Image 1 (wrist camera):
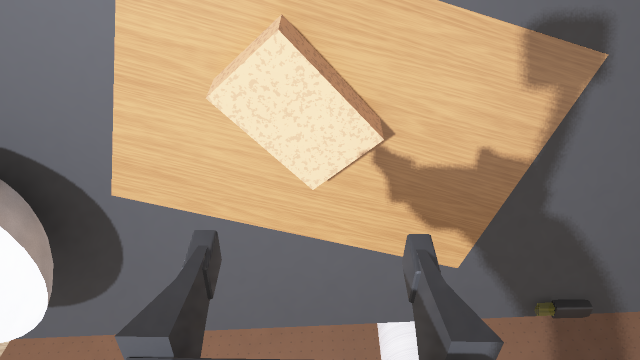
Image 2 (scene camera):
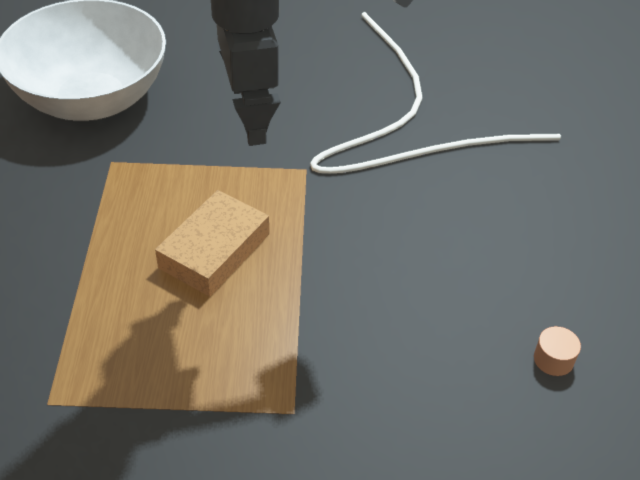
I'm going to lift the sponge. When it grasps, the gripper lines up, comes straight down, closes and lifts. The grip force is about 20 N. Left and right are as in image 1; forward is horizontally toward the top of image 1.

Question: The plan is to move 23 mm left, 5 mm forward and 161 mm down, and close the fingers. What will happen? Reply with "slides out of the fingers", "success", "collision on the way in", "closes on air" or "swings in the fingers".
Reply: slides out of the fingers

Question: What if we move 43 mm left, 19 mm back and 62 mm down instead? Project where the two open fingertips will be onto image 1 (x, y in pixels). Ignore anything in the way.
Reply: (155, 177) and (287, 180)

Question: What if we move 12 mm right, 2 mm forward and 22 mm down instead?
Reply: (261, 197) and (427, 201)

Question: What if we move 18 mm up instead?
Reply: (209, 288) and (412, 291)

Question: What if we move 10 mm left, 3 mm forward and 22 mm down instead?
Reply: (202, 194) and (369, 198)

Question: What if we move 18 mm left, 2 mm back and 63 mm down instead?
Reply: (205, 146) and (343, 149)

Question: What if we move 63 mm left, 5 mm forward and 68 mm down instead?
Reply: (102, 125) and (240, 128)

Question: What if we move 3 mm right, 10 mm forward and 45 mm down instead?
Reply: (243, 144) and (397, 148)
